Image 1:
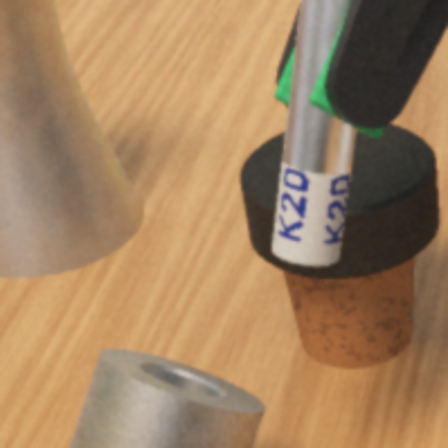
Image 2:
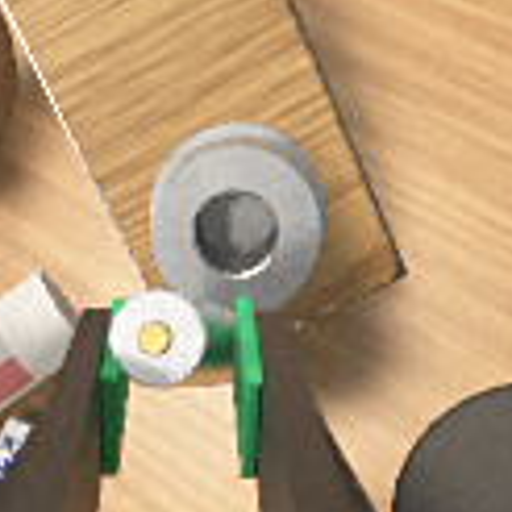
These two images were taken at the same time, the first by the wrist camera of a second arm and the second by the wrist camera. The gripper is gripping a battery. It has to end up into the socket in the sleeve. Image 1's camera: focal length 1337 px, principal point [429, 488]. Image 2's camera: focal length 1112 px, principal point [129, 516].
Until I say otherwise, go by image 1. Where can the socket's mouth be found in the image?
[184, 380]

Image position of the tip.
[305, 255]

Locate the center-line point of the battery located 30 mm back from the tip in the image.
[330, 60]

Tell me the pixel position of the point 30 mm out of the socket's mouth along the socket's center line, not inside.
[246, 196]

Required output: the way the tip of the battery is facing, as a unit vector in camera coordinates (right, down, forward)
[-0.16, 0.88, 0.45]

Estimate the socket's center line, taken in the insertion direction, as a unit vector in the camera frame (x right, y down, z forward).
[-0.35, 0.91, 0.20]

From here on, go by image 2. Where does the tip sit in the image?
[223, 348]

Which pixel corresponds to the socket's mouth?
[234, 234]

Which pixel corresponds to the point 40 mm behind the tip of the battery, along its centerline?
[164, 339]

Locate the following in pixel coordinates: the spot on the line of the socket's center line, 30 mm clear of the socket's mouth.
[230, 272]

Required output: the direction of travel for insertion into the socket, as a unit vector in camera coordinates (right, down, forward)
[0.11, -0.40, 0.91]

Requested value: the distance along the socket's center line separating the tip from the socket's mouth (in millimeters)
24 mm

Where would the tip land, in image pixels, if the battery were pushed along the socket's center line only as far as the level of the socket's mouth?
[228, 309]

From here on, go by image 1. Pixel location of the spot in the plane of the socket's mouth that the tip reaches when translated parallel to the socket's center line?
[254, 400]

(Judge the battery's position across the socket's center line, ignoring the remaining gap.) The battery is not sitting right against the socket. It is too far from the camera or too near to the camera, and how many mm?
Too far from the camera, by 4 mm.

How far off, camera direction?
4 mm too far from the camera.

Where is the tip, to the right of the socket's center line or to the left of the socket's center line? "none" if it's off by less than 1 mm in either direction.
right

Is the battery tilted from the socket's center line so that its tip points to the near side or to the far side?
far side

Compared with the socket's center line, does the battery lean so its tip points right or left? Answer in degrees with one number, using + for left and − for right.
-12

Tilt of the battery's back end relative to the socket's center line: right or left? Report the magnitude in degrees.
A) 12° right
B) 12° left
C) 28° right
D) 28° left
B
